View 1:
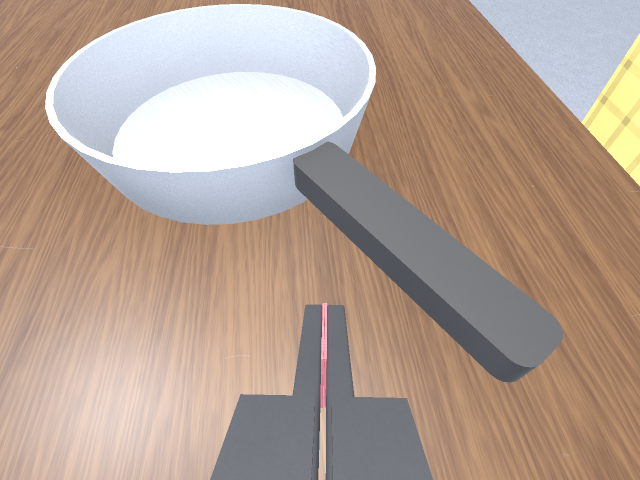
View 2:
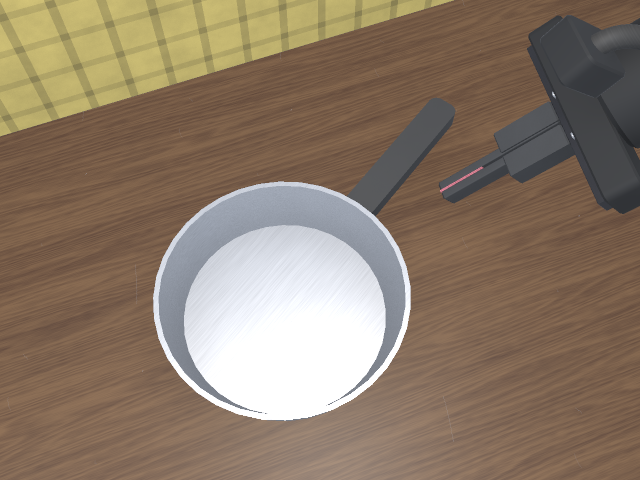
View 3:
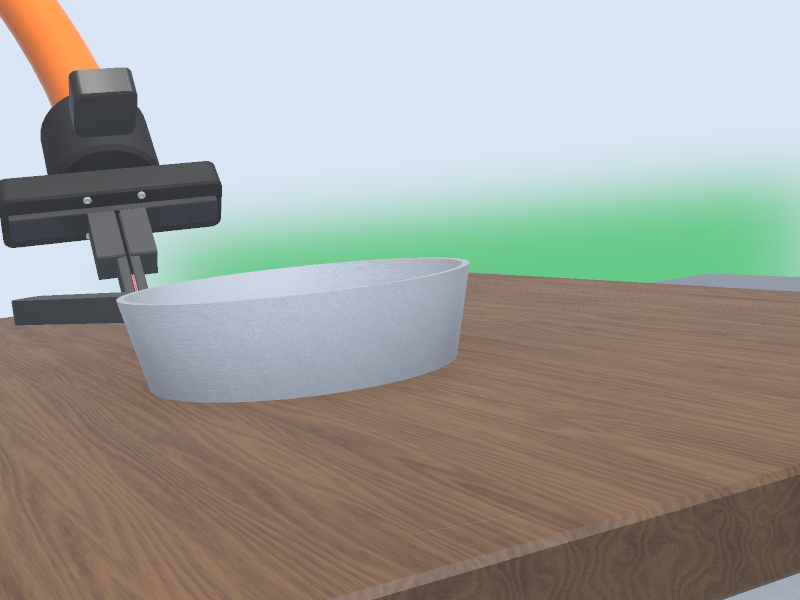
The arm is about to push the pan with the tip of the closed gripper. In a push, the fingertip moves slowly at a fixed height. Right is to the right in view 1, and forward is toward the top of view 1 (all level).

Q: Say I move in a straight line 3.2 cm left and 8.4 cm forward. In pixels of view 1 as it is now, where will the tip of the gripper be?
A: [259, 168]

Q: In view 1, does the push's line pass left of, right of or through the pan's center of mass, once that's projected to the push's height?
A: Through it

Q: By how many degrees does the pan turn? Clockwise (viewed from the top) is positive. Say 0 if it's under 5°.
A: 0

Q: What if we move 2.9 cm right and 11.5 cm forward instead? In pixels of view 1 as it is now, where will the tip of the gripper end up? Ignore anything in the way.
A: [374, 130]
